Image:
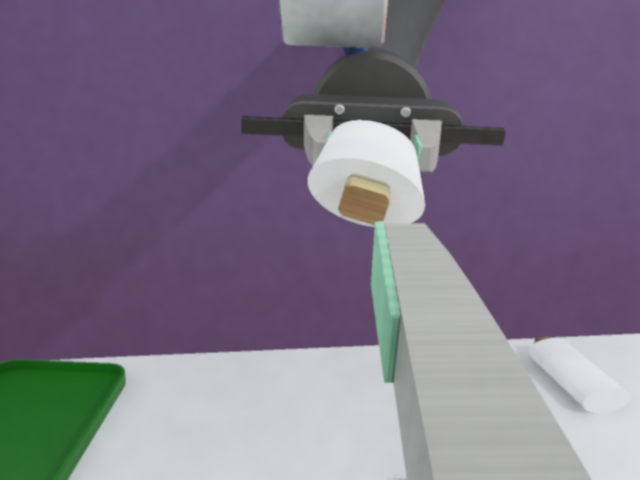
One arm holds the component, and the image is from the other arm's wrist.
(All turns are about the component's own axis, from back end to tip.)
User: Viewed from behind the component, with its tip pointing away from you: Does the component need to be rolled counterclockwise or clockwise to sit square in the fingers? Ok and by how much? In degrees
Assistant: clockwise, 13°
